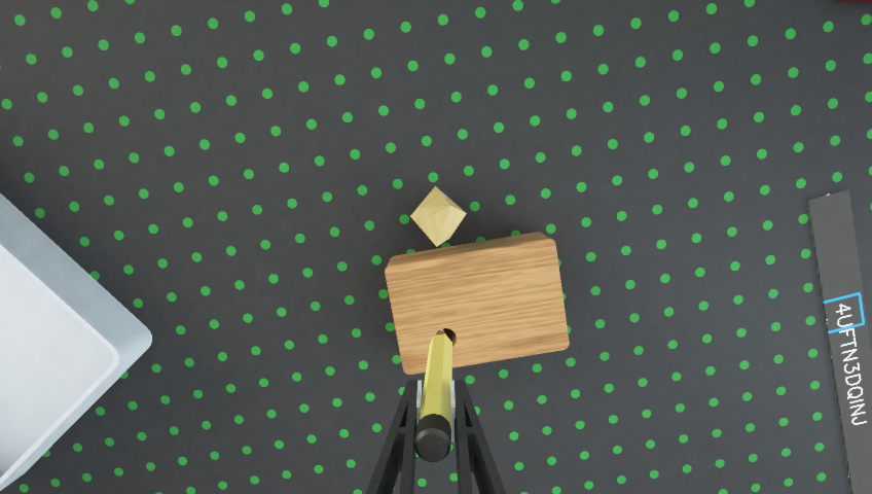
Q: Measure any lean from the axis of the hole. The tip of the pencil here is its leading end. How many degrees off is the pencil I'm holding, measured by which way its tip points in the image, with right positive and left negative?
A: 2.2°
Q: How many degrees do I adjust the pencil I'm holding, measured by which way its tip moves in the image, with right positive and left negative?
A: -2.2°
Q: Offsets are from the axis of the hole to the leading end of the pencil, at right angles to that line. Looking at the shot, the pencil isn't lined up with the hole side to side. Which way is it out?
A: Left
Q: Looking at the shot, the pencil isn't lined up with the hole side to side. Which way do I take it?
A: Right
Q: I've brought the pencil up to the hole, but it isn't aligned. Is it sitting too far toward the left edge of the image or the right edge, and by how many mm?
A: The left edge, 1.7 mm
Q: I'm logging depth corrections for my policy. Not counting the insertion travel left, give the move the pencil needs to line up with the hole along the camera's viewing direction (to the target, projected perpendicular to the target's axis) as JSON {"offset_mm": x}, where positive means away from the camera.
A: {"offset_mm": 6.9}
